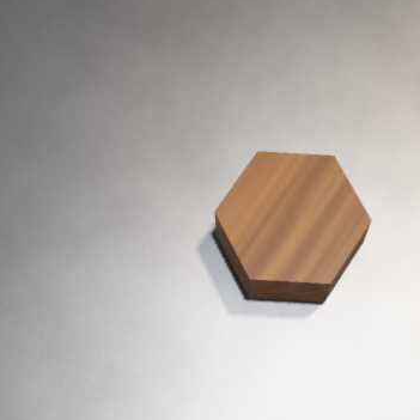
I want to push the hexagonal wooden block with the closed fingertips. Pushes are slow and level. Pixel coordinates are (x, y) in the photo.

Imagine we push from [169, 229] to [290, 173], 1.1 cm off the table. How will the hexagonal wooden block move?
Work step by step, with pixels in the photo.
In the photo, it goes mostly right.
The center of mass is at [291, 227].
The push's line passes above the center of mass.
Pushing right, above the center of mass, turns it clockwise.
Answer: It slides, and turns clockwise by about 50° (seen from above).
